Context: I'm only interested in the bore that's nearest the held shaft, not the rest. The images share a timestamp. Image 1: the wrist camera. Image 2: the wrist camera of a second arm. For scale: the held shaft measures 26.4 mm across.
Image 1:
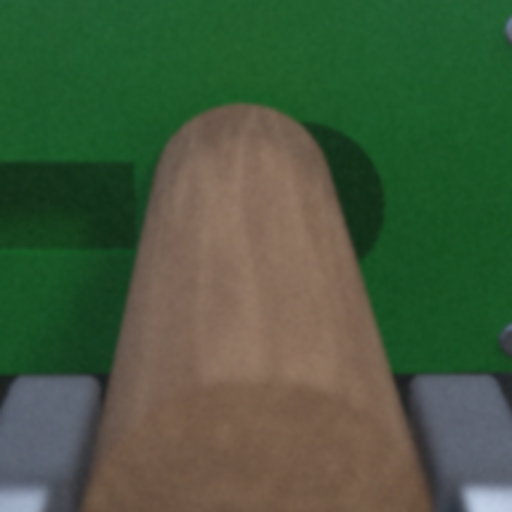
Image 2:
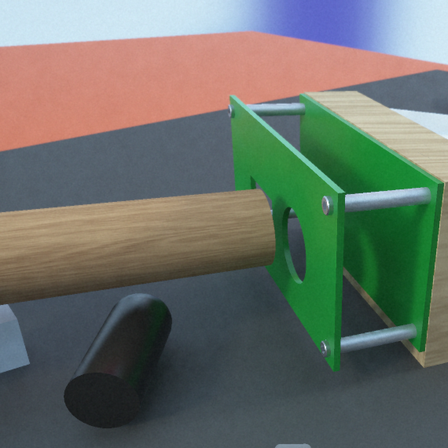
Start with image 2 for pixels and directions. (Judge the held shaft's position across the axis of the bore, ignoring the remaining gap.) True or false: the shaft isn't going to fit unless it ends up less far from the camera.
True

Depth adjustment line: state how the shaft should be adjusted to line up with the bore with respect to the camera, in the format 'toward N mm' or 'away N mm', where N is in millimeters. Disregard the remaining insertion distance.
toward 6.1 mm

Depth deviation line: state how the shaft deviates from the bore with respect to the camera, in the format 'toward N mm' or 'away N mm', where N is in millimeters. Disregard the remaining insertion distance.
away 6.1 mm

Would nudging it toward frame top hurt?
Yes

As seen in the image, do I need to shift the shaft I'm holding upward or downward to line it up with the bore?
downward
